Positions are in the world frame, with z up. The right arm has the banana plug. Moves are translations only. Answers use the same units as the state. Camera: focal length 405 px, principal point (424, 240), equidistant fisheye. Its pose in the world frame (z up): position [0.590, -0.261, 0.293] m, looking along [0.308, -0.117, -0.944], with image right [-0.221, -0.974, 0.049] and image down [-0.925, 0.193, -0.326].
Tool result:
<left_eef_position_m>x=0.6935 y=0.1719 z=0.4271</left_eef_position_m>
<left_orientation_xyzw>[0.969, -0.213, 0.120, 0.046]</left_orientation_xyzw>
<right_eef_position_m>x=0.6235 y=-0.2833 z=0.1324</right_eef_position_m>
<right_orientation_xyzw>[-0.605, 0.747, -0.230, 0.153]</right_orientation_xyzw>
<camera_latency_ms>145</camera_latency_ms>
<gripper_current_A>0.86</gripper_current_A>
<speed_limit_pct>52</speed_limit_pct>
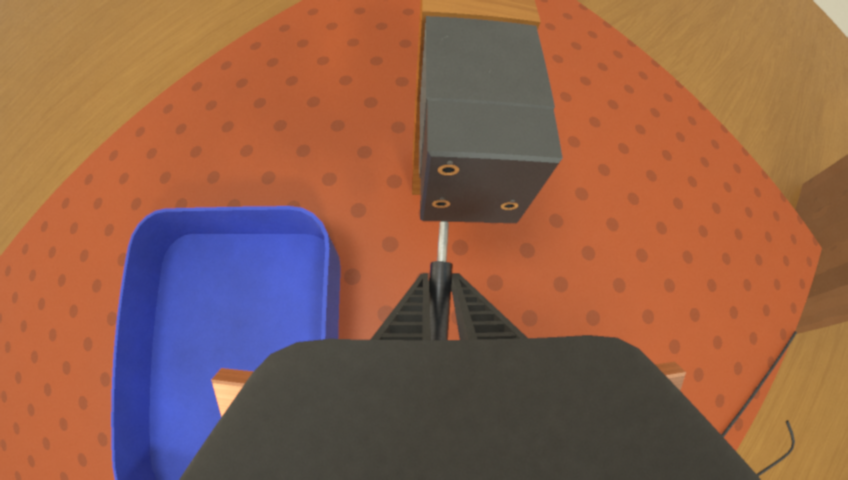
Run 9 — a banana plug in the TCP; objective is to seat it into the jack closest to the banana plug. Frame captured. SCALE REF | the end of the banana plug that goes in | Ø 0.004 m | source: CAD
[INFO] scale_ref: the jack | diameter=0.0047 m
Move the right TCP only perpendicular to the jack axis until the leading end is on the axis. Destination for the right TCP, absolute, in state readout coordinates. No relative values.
x=0.6239 y=-0.2816 z=0.1370
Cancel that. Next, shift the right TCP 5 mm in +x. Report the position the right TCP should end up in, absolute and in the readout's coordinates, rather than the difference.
x=0.6285 y=-0.2833 z=0.1324
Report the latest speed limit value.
52%
